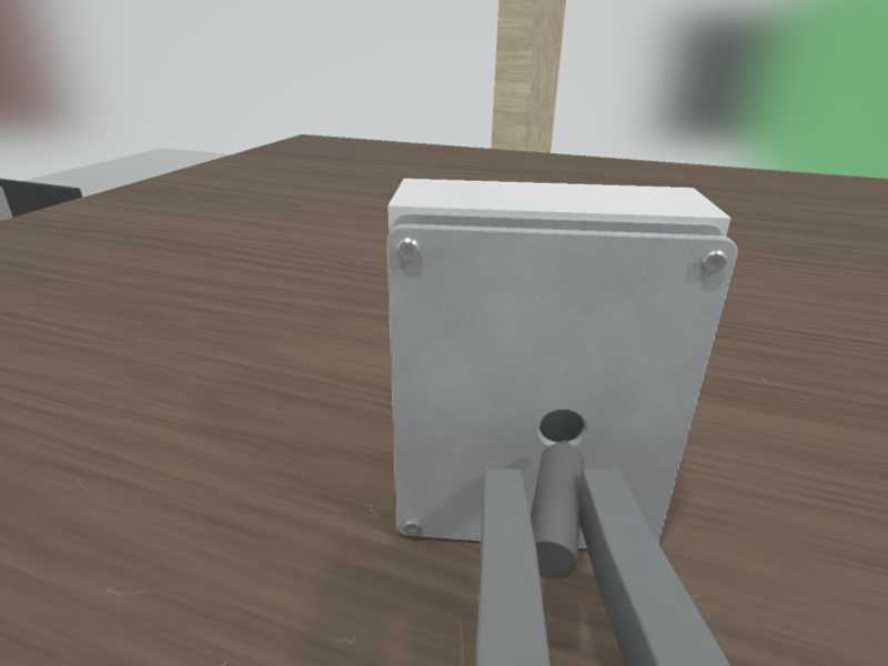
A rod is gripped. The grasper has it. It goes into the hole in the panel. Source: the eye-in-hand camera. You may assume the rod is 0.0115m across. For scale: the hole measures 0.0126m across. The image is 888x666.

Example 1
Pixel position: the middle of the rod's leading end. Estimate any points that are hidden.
(564, 444)
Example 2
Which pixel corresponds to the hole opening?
(562, 429)
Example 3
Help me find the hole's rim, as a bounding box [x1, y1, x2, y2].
[539, 411, 584, 446]
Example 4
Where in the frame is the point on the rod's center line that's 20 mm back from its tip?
(558, 495)
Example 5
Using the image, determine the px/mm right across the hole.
3.6
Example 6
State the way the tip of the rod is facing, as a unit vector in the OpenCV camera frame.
[0.26, -0.46, 0.85]
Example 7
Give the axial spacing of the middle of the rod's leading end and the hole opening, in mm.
5
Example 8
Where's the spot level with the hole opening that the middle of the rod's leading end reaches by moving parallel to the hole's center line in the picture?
(562, 434)
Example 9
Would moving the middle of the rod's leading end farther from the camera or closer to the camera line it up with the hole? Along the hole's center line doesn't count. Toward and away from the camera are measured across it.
Closer
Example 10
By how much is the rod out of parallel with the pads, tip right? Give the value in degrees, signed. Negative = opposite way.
15.6
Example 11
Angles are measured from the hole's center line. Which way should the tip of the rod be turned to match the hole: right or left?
Left
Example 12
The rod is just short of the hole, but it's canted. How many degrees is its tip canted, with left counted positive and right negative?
-10.4°
